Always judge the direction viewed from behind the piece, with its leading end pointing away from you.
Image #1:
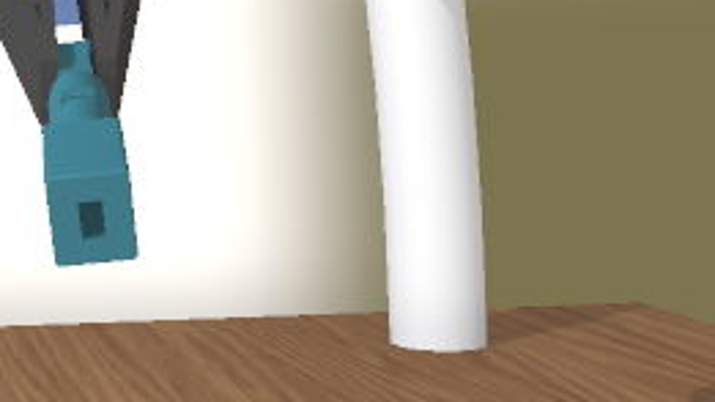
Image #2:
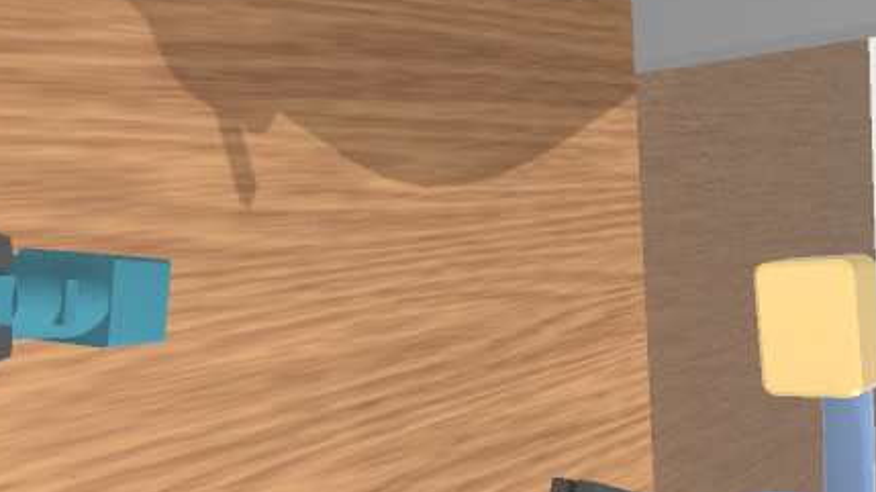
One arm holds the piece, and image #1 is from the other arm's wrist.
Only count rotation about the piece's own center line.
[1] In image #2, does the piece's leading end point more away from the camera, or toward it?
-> away
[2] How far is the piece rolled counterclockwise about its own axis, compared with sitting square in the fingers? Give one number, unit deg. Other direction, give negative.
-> -5
